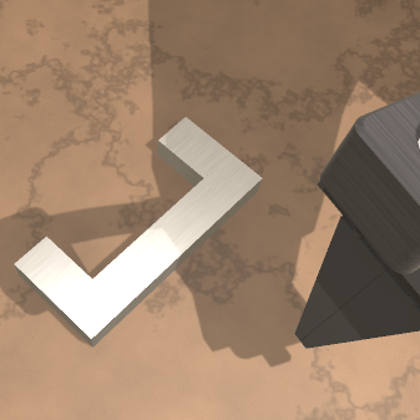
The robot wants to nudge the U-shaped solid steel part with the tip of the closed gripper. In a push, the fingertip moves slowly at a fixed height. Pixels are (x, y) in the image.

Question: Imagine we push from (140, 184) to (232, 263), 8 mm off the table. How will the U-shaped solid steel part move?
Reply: It slides, and turns clockwise by about 35° (seen from above).
